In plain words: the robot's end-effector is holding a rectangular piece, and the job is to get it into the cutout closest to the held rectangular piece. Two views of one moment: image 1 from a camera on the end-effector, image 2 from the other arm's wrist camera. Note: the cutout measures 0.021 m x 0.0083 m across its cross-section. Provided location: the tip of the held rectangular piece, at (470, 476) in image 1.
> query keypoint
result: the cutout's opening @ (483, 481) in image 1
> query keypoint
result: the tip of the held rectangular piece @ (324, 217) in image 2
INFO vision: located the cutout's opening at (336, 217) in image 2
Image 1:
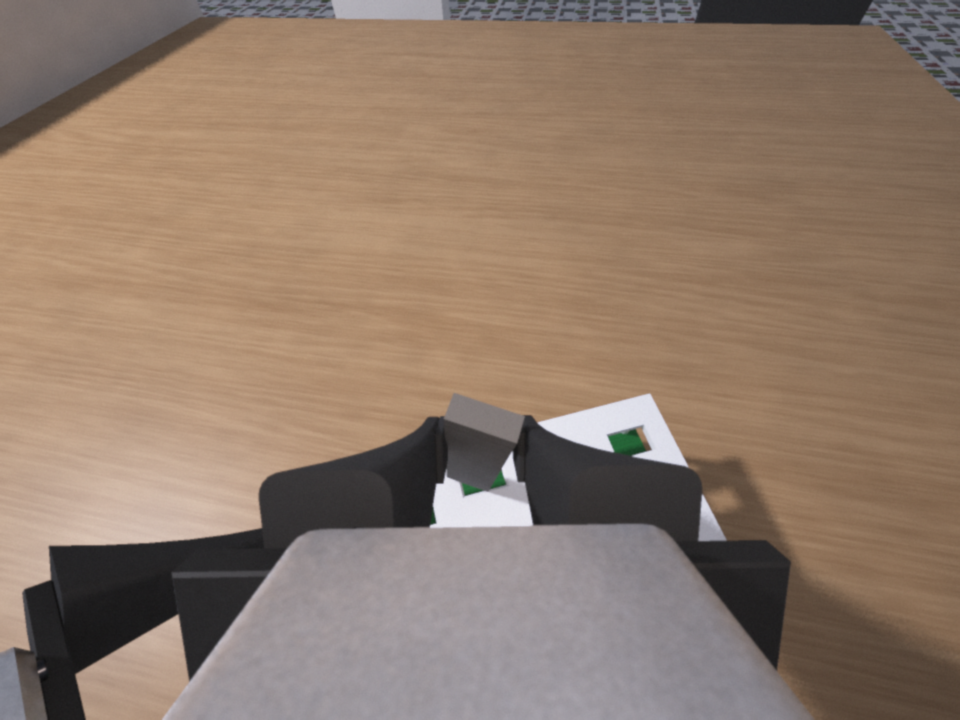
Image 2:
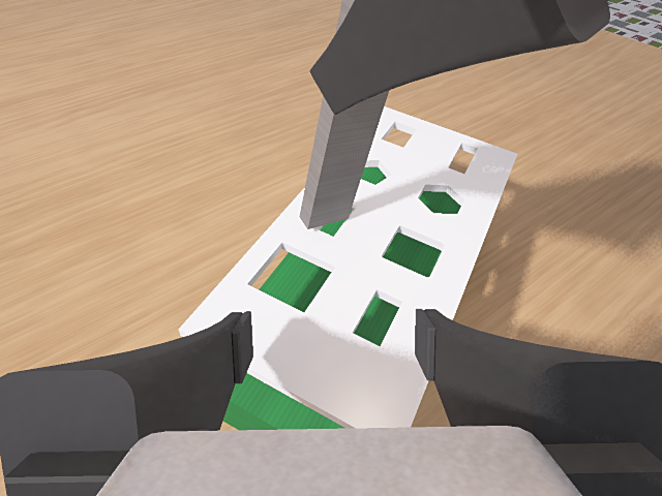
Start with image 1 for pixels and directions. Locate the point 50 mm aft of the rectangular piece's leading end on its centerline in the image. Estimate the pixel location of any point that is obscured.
(475, 452)
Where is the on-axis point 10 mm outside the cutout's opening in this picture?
(483, 476)
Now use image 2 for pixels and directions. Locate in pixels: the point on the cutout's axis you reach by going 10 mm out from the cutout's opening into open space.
(338, 200)
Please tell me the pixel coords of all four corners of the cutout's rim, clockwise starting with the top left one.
(338, 200), (354, 206), (333, 235), (317, 227)
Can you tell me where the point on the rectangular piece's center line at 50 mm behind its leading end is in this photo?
(349, 119)
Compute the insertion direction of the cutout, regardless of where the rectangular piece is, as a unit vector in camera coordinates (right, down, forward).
[-0.09, 0.64, 0.76]
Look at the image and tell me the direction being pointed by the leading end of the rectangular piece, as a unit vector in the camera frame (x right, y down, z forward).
[-0.20, 0.64, 0.74]
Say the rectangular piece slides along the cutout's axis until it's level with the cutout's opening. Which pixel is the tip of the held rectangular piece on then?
(323, 221)
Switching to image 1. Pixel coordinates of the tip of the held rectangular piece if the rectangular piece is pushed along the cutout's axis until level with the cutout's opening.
(470, 477)
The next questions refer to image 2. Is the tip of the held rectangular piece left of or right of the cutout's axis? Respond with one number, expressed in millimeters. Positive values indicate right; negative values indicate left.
-5.4
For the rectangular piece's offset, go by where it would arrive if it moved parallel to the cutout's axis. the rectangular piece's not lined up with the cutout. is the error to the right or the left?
to the left
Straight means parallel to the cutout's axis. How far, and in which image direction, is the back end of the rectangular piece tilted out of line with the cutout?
6° to the right
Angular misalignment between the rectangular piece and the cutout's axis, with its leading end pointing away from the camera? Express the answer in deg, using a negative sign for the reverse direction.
-1
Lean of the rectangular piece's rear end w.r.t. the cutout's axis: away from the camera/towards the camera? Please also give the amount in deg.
Away, 1 deg
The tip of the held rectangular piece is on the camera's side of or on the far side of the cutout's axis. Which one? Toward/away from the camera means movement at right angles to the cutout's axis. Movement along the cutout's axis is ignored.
Camera's side
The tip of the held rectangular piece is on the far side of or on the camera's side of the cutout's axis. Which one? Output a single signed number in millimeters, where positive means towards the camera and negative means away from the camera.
+4.0
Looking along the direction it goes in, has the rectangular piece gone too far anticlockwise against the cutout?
No
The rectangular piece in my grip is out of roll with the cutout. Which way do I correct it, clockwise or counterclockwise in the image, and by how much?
Counterclockwise, by 33°.
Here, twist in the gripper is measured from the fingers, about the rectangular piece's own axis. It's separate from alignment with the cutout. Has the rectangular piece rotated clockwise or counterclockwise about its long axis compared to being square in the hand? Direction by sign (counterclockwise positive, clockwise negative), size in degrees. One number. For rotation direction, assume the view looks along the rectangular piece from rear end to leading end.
-19
